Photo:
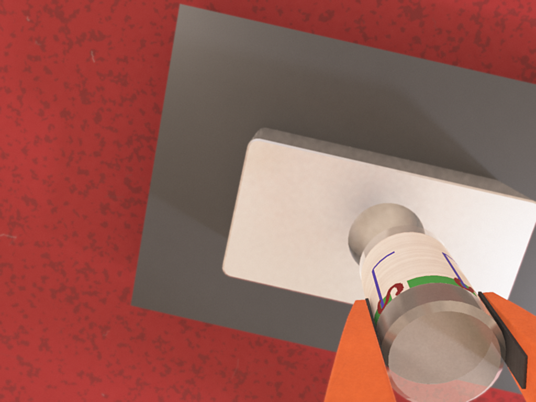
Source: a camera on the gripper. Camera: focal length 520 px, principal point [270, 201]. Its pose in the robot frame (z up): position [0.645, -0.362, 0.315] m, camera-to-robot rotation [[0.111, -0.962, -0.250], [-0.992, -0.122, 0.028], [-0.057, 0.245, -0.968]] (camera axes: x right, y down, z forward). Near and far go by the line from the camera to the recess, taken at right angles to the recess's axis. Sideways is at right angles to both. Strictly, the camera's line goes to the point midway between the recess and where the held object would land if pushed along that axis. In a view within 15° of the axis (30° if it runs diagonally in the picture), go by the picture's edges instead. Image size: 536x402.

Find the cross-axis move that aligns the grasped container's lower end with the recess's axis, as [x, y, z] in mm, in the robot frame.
[-2.9, -0.2, 0.0]
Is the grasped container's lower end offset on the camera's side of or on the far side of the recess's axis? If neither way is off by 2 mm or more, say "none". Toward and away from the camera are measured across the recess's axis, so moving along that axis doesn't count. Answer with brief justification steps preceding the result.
Leading end at [403, 264], recess at [386, 239]
Gap along the axis ≈ 38.5 mm
Pushed straight in, it lands at [387, 233]
Its miss has a component of 5.2 px towards the camera
Scale that way ≈ 2.1 px/mm
Offset = 5.2 / 2.1 = 2.5 mm
Answer: Camera's side
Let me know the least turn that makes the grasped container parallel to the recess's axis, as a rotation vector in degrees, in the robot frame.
[0, 3, 0]
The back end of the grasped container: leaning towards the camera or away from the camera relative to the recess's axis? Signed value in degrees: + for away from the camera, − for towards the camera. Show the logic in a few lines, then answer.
Leading end at [403, 264]
50 mm back along its center line: [434, 336]
If it were straight, that would be at [436, 328]
The difference has a component of 7.2 px away from the camera
At about 3.17 px/mm, that's 7.2 / 3.17 = 2.3 mm
Its back end leans asin(2.3 / 50) = 3° that way, so its leading end points towards the camera
Answer: 3
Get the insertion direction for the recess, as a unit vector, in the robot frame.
[0.00, 0.00, -1.00]
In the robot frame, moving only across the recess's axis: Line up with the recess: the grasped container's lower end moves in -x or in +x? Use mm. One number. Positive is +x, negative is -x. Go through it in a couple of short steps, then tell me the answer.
Move right ≈ -1.5 mm, along [0.57, -0.82, 0.00]
Move away from the camera ≈ 2.5 mm, along [-0.82, -0.57, 0.00]
x: -1.5 × 0.57 + 2.5 × -0.82 = -2.9 mm
Answer: -2.9
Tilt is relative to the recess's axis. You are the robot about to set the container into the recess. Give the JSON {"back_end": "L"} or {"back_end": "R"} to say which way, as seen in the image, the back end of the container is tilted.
{"back_end": "L"}
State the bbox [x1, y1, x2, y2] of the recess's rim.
[348, 203, 425, 275]
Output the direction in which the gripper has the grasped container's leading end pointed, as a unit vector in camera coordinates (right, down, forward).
[0.06, -0.30, 0.95]
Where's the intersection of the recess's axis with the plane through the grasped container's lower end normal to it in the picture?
[402, 271]
